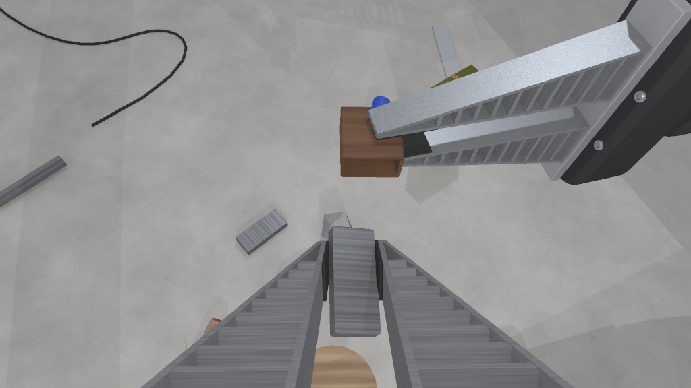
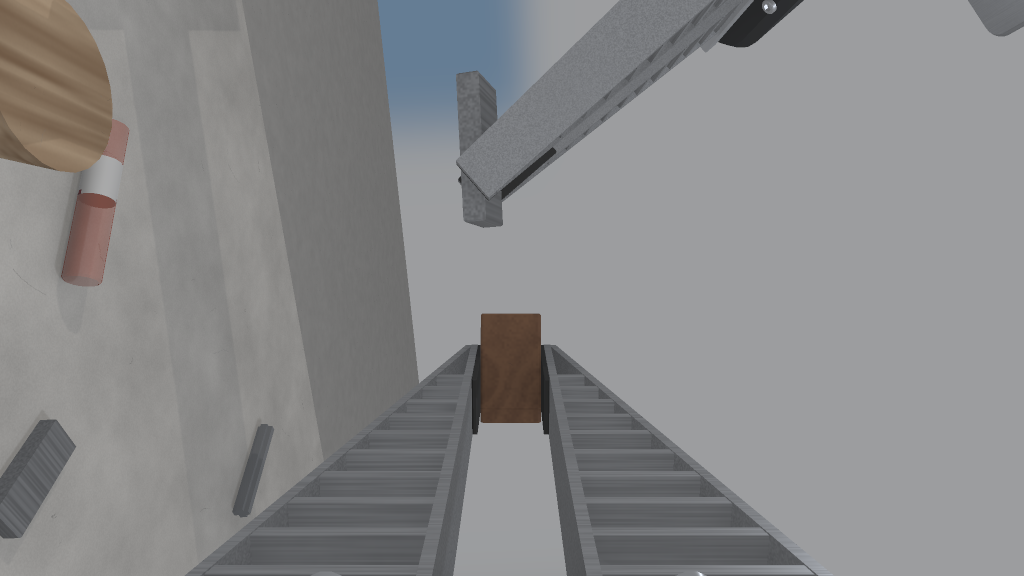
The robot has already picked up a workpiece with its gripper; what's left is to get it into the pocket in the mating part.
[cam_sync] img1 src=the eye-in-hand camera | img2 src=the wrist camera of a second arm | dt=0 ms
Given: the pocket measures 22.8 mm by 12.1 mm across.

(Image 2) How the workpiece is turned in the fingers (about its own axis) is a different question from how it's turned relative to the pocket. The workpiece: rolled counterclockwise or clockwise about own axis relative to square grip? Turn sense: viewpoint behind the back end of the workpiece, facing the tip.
clockwise

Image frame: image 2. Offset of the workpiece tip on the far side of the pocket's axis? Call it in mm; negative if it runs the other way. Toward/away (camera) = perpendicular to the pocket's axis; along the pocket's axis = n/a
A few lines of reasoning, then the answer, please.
Image 2: tip at (484, 224), pocket at (510, 313)
Image 1: tip at (350, 230), pocket at (371, 167)
Let g be the gap along the axis, d the offset away from image 2's camera, and s the offset to the right in image 2
s ≈ -7.5 mm
In image 2 it looks 25.7 mm out along the axis: 1.0 g = 25.7
In image 1 it looks -9.8 mm across the axis (right is positive): -1.0 d + 0.1 s = -9.8
Solving: g = 25.7 mm, d = 9.0 mm
=> 9.0

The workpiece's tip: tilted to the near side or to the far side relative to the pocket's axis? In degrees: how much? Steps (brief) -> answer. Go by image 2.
Tip at (484, 224)
30 mm back along its center line: (478, 120)
If it were straight, that would be at (484, 121)
The difference has a component of 0.6 px to the near side
At about 1.03 px/mm, that's 0.6 / 1.03 = 0.6 mm
Its back end leans asin(0.6 / 30) = 1° that way, so its tip points to the far side
=> far side, 1 degree

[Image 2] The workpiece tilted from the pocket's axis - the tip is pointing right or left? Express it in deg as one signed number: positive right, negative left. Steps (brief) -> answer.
Tip at (484, 224)
30 mm back along its center line: (478, 120)
If it were straight, that would be at (484, 121)
The difference has a component of 5.5 px left
At about 3.46 px/mm, that's 5.5 / 3.46 = 1.6 mm
Its back end leans asin(1.6 / 30) = 3° that way, so its tip points right
=> 3

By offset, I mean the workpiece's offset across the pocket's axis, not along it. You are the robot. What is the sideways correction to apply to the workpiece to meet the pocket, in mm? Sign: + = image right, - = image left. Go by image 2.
+7.5 mm

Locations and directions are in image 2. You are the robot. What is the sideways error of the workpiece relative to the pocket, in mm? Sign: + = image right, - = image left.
-7.5 mm

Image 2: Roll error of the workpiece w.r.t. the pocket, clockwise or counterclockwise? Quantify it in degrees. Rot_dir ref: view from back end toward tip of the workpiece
clockwise, 15 degrees

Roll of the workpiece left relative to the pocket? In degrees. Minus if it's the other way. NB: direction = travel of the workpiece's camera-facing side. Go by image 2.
15

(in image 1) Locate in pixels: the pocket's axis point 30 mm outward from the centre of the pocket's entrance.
(375, 231)

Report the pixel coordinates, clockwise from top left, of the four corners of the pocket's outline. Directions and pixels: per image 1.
(345, 159), (400, 159), (396, 175), (344, 175)

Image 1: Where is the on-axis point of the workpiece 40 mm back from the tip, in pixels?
(355, 331)

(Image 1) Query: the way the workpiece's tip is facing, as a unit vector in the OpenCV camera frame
[-0.03, -0.88, 0.48]

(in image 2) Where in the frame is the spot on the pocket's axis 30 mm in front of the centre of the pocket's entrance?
(510, 204)

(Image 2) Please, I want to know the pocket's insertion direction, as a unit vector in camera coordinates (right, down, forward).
[0.00, 1.00, -0.04]

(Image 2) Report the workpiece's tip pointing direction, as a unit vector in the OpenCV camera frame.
[0.05, 1.00, -0.02]

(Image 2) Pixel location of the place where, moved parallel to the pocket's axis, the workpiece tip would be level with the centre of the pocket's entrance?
(483, 313)

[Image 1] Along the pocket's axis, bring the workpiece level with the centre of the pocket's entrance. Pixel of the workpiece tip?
(349, 177)
